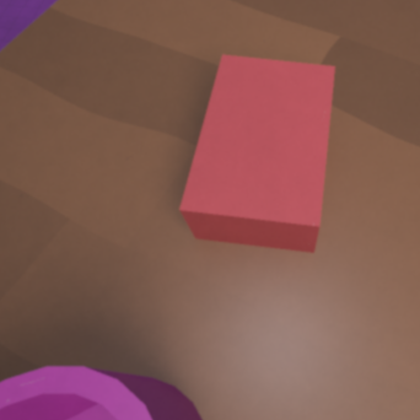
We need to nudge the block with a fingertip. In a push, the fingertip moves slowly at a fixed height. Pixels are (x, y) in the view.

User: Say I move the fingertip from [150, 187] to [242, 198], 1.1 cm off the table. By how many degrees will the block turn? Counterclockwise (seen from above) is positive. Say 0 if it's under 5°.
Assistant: 25

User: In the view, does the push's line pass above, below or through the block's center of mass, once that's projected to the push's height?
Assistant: Below it

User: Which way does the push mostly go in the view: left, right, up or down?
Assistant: right
